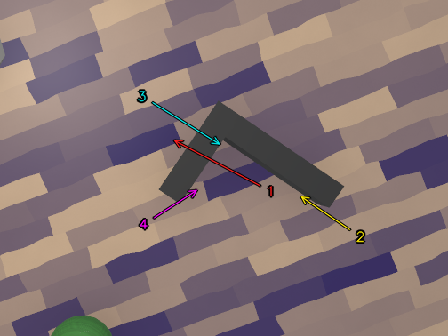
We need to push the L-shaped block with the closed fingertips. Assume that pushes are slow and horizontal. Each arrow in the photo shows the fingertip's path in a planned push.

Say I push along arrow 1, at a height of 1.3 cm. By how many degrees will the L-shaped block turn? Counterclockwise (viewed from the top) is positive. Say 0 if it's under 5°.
-10

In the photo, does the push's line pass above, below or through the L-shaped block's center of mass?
Below it
